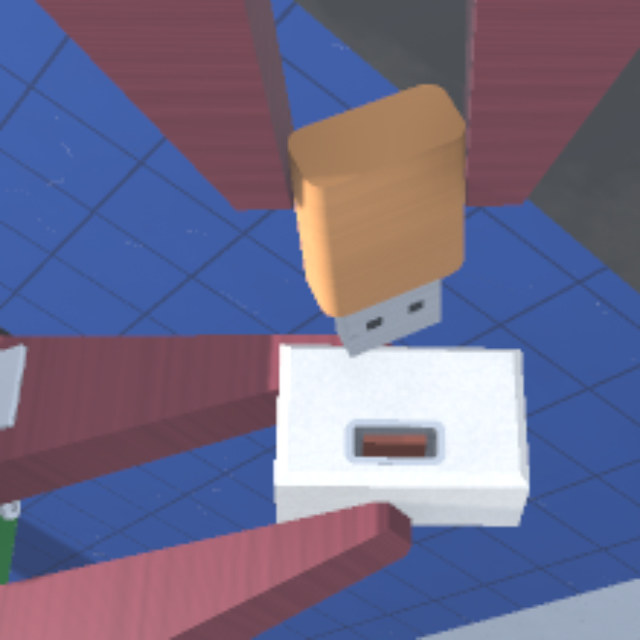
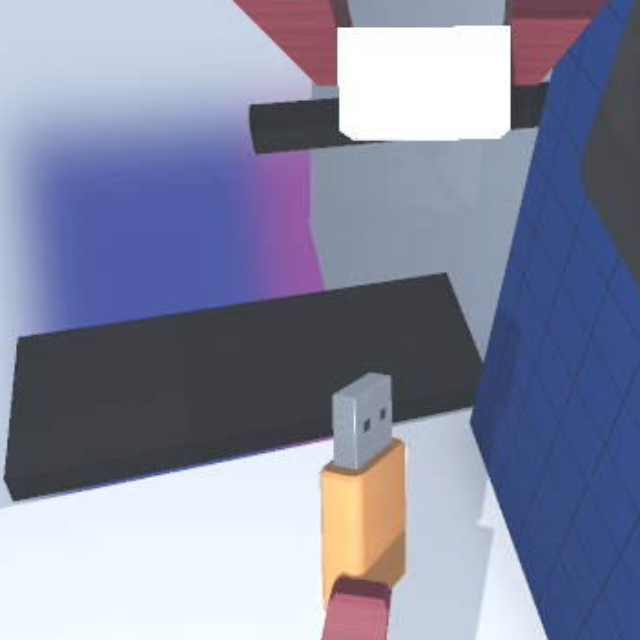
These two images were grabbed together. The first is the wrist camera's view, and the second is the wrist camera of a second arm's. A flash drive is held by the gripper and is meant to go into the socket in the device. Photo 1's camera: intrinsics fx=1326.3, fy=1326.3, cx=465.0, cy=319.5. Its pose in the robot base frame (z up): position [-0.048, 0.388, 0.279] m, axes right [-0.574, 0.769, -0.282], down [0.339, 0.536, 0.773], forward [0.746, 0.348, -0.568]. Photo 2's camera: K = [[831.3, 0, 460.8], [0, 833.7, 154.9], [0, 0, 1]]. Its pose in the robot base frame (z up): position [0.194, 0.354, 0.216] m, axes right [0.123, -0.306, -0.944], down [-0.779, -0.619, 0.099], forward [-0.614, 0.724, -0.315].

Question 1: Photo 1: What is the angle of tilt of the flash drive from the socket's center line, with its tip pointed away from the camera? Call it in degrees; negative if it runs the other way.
0.4

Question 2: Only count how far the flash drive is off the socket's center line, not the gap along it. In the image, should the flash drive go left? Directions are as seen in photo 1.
No

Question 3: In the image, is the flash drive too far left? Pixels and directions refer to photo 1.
Yes

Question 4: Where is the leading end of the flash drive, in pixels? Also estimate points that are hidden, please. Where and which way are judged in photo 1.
(388, 326)

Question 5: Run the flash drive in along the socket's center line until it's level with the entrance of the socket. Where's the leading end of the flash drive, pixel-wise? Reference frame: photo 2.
(356, 129)

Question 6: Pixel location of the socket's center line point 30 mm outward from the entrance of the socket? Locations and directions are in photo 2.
(398, 304)

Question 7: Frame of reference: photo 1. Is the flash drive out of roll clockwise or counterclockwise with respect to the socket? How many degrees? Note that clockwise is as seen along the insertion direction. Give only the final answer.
Counterclockwise, 24.5°

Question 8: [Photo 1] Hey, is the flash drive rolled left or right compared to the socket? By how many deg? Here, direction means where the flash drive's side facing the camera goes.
Right, 24.5°

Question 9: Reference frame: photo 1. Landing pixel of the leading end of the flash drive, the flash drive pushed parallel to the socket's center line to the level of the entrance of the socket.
(376, 478)

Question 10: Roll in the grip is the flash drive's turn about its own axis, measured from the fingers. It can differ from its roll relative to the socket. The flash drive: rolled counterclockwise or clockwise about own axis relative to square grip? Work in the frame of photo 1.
Counterclockwise

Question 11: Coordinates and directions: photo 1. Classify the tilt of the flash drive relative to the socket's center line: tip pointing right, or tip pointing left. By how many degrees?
Right, 4.4°

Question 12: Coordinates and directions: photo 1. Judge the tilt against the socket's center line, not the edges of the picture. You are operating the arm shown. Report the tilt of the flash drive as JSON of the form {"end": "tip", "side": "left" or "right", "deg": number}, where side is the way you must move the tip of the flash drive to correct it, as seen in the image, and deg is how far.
{"end": "tip", "side": "left", "deg": 4.4}

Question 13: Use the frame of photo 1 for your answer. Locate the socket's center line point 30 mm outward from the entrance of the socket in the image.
(406, 338)

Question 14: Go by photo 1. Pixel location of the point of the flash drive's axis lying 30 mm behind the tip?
(379, 170)

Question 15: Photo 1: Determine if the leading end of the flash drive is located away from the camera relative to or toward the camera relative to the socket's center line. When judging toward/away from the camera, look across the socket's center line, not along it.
Toward

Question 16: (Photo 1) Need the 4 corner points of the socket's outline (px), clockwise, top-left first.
(353, 426), (437, 427), (437, 458), (352, 457)

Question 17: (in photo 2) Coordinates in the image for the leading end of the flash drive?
(362, 384)

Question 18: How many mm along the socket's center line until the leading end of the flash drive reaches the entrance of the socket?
42.9 mm

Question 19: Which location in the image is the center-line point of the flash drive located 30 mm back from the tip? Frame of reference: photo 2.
(365, 557)

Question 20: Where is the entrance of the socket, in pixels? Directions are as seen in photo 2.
(395, 127)

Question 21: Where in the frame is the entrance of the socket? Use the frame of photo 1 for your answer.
(395, 442)

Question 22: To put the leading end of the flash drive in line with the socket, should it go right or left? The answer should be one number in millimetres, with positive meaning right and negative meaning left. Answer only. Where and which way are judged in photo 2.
6.3
